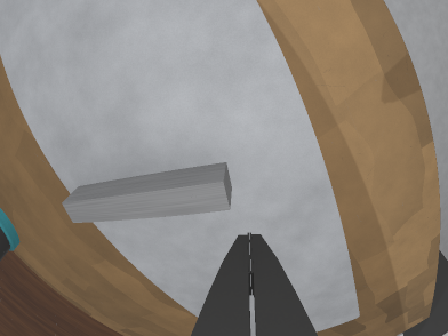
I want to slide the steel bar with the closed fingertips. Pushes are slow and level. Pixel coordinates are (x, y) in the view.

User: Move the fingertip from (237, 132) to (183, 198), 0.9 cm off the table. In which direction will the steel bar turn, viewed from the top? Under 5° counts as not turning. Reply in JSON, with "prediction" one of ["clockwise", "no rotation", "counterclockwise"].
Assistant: {"prediction": "clockwise"}
